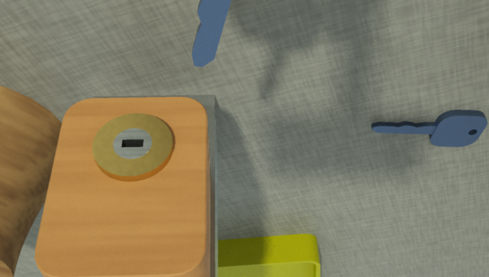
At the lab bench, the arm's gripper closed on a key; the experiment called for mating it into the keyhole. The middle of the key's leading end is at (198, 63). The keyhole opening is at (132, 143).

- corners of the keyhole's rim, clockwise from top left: (122, 139), (143, 139), (143, 147), (121, 147)
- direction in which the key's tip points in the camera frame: [-0.25, 0.64, 0.73]
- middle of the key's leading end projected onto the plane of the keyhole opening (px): (206, 184)
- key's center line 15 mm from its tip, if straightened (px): (194, 10)
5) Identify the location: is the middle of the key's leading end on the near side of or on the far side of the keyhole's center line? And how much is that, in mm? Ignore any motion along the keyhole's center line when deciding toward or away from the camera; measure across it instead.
near side, 19 mm
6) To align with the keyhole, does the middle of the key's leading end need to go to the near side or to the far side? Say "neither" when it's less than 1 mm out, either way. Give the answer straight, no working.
far side
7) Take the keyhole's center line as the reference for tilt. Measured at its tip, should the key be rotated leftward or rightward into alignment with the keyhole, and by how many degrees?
Rightward, 14°
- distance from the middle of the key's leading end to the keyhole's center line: 28 mm
